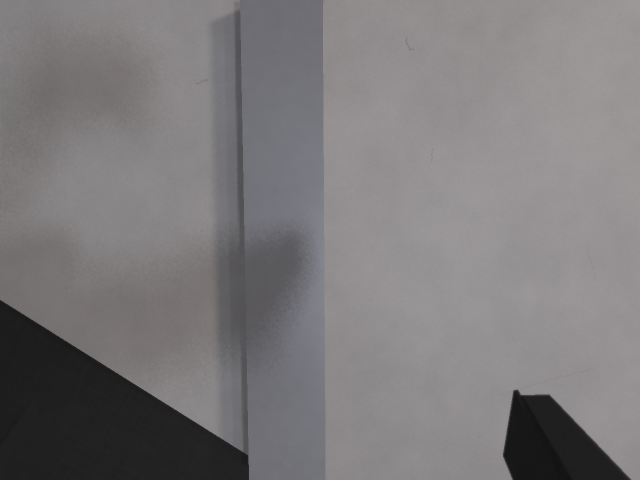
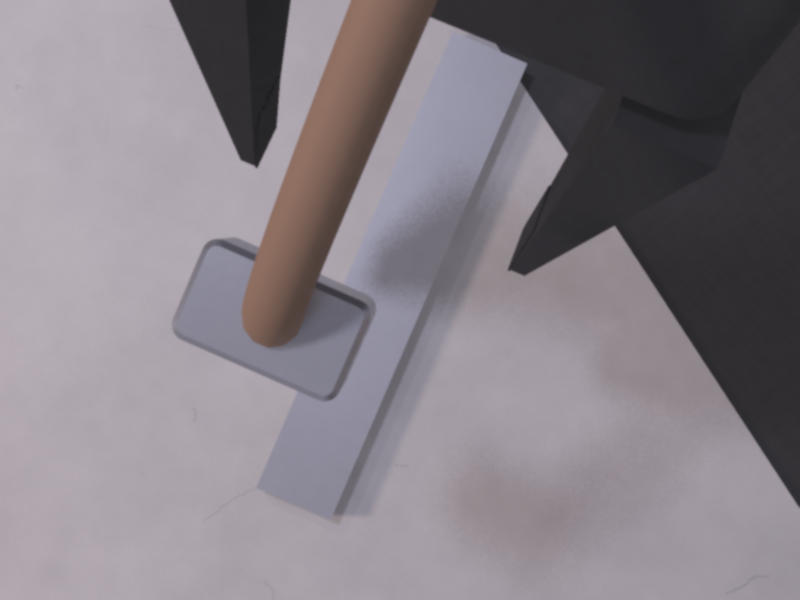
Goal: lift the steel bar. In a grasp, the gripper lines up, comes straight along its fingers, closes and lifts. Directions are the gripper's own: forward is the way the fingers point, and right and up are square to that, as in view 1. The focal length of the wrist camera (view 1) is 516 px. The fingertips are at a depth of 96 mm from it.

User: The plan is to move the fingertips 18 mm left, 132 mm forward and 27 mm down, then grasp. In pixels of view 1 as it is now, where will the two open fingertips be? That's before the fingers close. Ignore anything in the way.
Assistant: (164, 253) and (359, 248)

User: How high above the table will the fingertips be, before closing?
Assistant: 10 mm

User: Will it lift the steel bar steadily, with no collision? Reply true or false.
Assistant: true
